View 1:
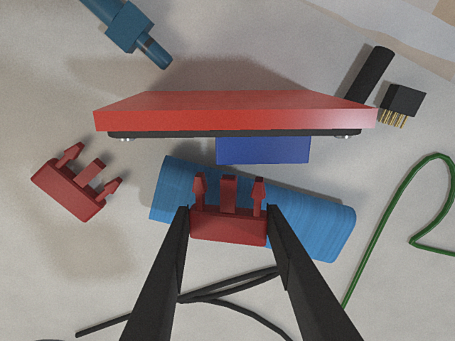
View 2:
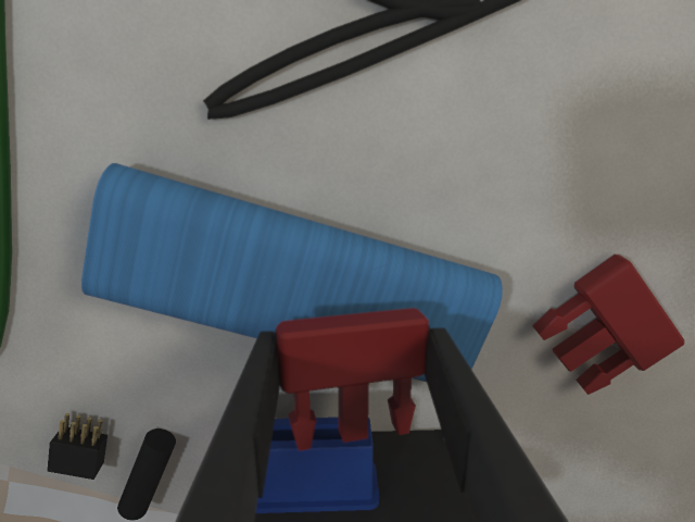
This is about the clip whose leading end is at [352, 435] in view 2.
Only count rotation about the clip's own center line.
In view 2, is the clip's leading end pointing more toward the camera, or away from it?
away

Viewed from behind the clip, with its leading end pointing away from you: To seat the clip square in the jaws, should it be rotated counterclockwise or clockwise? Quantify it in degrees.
12° clockwise

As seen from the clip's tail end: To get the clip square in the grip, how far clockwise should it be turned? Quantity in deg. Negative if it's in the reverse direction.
12

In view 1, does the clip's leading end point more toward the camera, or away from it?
toward
